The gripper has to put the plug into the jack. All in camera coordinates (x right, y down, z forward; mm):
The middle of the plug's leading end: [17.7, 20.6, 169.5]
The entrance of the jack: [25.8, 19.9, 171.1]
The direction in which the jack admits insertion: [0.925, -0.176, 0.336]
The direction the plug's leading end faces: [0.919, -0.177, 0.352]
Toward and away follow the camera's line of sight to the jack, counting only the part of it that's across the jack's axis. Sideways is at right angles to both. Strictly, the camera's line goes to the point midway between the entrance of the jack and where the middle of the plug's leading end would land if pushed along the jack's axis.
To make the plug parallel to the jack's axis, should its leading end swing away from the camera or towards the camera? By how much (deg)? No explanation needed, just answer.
1° towards

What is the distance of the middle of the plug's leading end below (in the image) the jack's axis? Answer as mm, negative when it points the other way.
-1.0

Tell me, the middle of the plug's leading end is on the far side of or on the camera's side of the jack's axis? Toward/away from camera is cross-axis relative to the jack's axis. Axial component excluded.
far side
